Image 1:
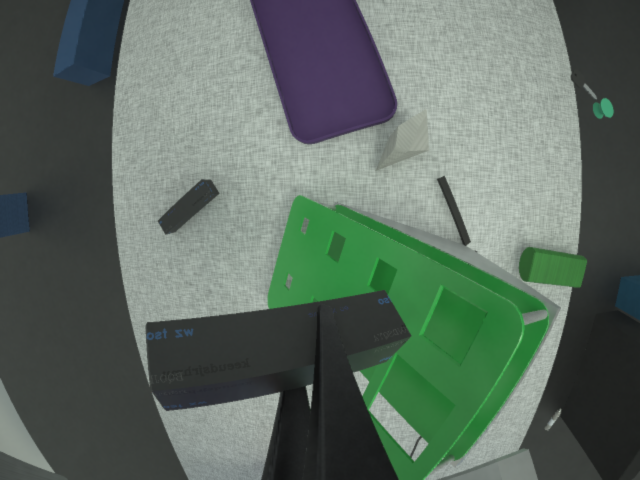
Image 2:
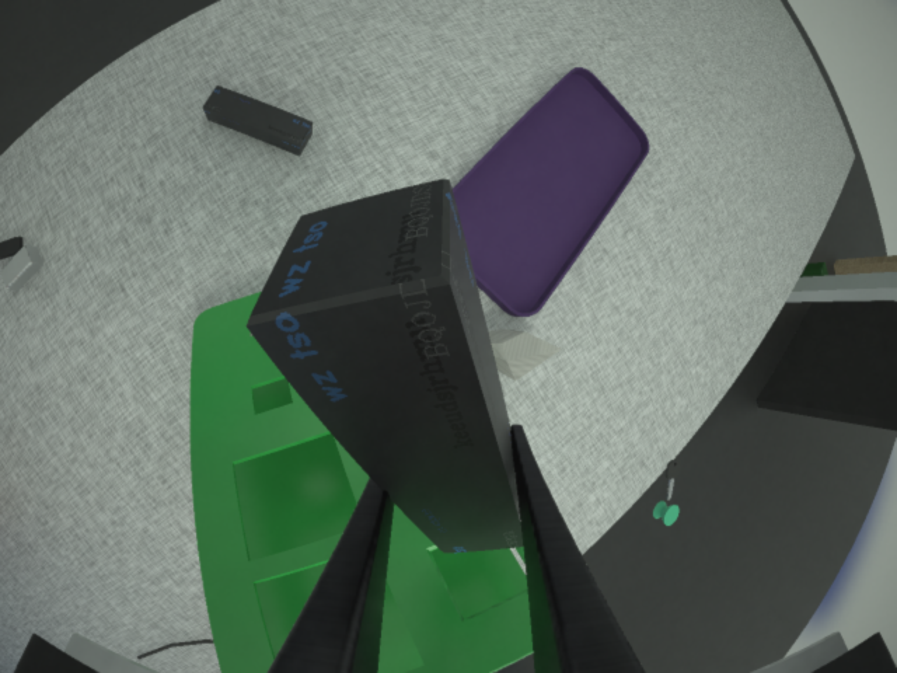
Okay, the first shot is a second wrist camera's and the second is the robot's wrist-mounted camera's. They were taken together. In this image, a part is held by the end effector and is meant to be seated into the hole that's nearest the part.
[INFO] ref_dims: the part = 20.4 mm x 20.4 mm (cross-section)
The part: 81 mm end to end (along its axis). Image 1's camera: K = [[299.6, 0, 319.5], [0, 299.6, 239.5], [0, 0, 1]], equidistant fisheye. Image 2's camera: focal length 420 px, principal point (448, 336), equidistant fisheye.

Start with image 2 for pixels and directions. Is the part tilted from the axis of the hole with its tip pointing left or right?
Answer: right

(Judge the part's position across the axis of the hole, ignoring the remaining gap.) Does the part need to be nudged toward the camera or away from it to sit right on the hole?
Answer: Toward it

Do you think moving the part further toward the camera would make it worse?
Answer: No

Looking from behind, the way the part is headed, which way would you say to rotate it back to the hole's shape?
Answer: Counterclockwise.

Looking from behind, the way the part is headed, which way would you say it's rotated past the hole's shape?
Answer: Clockwise.

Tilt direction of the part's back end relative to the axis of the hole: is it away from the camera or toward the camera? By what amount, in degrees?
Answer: toward, 5.9°

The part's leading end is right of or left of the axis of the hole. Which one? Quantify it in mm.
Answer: left, 2.3 mm

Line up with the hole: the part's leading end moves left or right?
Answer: right

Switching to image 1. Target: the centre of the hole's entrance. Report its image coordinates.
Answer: (450, 325)

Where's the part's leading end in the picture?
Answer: (387, 326)

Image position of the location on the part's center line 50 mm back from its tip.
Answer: (255, 356)

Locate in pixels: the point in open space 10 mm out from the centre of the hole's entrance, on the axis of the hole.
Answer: (438, 326)

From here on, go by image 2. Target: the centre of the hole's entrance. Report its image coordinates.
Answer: (483, 567)

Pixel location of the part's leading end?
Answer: (484, 513)

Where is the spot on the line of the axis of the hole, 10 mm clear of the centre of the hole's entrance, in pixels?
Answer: (485, 558)

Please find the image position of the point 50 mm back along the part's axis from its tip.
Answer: (431, 406)

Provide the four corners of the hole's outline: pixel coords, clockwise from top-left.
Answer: (430, 549), (500, 519), (537, 582), (464, 618)

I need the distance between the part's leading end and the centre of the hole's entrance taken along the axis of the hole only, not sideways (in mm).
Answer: 39.5 mm

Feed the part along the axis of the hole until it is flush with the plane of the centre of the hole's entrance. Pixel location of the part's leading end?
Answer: (477, 558)

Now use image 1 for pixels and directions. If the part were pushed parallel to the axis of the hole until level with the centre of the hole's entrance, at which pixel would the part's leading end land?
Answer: (445, 321)

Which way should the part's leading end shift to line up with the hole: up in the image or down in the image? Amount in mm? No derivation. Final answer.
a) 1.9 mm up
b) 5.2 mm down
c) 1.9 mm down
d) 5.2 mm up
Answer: c
